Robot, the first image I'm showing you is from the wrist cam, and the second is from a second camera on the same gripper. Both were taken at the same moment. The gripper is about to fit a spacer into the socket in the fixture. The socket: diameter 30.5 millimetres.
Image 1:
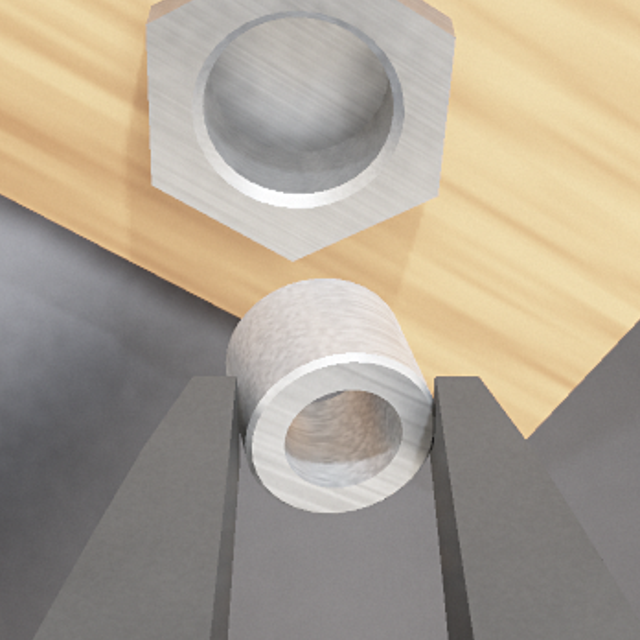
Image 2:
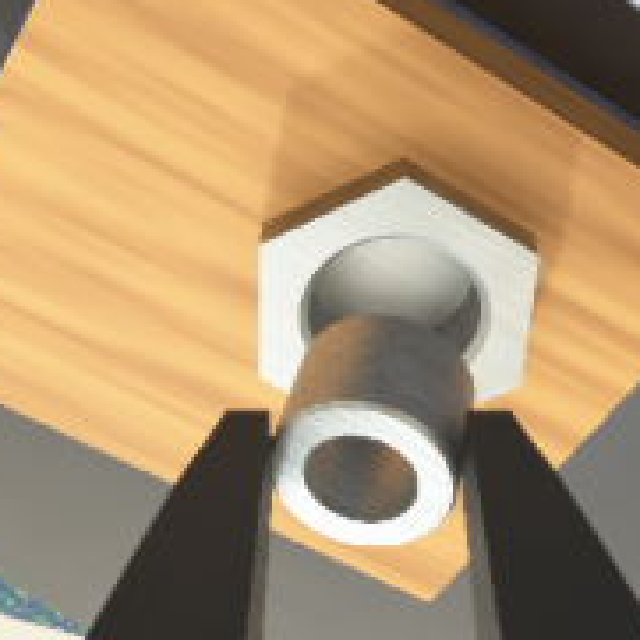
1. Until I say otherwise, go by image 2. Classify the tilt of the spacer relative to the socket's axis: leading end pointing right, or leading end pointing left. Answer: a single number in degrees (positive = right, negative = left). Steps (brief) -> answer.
Leading end at x=386, y=387
10 mm back along its center line: x=373, y=433
If it were straight, that would be at x=387, y=431
The difference has a component of 14.3 px left
At about 7.5 px/mm, that's 14.3 / 7.5 = 1.9 mm
Its back end leans asin(1.9 / 10) = 11° that way, so its leading end points right
So: 11

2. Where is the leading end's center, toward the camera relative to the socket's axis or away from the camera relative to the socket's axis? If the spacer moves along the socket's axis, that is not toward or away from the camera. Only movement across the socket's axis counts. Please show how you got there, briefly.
Image 2: leading end at x=386, y=387, socket at x=394, y=319
Image 1: leading end at x=315, y=357, socket at x=298, y=114
Let g be the gap along the axis, d the offset away from image 2's camera, and s the offset to the right in image 2
s ≈ -1.8 mm
In image 2 it looks 9.5 mm out along the axis: 0.54 g + 0.84 d + 0.01 s = 9.5
In image 1 it looks 33.0 mm out along the axis: 0.42 g - 0.9 d + 0.08 s = 33.0
Solving: g = 43.4 mm, d = -16.6 mm
So: toward
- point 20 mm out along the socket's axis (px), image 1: x=296, y=173
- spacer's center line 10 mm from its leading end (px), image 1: x=329, y=397
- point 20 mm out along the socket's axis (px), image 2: x=398, y=385
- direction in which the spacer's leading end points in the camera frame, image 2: [0.19, -0.61, 0.77]
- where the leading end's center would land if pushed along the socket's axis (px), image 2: x=380, y=237
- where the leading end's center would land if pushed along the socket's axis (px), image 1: x=315, y=204

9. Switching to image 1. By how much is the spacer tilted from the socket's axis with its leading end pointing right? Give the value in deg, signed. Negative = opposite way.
-11

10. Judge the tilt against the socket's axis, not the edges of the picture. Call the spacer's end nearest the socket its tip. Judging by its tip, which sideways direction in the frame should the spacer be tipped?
Right
